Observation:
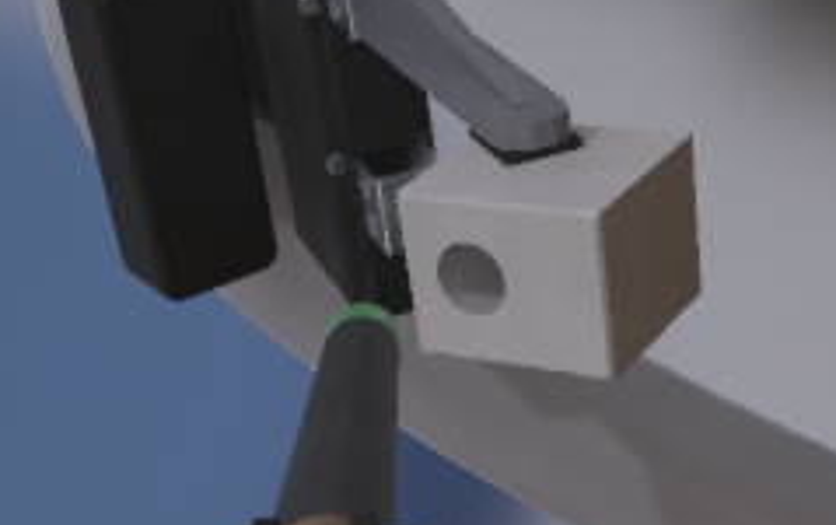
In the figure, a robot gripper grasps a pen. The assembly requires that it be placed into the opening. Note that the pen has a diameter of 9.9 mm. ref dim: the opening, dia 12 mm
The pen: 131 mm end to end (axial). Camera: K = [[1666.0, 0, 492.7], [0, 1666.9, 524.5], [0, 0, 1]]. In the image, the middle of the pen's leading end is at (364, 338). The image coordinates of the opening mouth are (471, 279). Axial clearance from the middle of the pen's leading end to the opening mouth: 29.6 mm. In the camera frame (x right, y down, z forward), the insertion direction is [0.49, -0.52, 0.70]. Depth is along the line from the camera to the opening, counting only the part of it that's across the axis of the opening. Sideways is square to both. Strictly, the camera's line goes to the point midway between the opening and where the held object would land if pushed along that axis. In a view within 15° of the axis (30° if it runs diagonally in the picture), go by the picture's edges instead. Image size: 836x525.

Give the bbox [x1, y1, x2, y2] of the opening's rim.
[437, 242, 505, 315]
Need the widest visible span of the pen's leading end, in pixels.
58
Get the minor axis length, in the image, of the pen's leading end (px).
57
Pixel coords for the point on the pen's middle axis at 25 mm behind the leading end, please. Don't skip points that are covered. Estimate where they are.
(359, 370)
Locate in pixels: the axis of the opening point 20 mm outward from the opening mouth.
(401, 337)
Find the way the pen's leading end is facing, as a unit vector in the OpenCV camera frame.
[-0.05, -0.27, 0.96]
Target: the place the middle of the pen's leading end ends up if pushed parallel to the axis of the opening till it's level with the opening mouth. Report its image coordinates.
(472, 251)
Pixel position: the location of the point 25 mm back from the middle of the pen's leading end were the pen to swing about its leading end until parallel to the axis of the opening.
(256, 424)
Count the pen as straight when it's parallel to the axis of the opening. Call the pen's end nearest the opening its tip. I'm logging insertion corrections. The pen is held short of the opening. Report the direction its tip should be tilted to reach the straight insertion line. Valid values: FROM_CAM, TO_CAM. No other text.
TO_CAM
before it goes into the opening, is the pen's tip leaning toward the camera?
no
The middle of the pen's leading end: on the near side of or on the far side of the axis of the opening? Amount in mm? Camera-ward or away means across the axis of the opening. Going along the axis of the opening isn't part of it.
3.7 mm to the near side
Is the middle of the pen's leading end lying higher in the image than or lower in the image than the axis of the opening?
Higher
